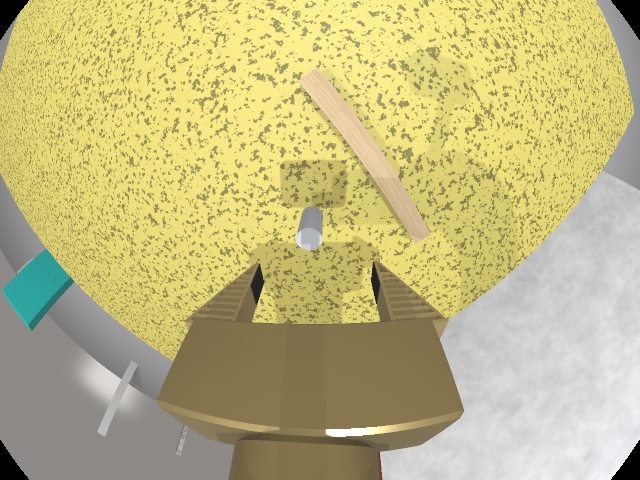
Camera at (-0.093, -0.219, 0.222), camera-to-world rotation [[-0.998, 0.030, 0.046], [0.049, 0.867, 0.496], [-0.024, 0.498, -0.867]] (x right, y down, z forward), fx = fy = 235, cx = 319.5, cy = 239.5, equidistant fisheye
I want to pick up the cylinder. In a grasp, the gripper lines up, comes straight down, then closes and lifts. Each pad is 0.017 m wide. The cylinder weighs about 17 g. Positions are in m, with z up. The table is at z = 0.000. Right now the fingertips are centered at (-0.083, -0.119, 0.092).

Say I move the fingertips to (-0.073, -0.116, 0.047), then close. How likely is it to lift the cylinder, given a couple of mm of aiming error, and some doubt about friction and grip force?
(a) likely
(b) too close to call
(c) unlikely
b

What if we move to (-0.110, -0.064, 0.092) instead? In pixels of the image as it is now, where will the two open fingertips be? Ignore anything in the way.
(306, 323) and (397, 319)

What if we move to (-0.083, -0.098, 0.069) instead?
(272, 275) and (365, 273)

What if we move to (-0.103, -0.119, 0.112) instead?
(285, 291) and (406, 288)

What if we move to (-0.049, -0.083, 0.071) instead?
(239, 290) and (325, 290)
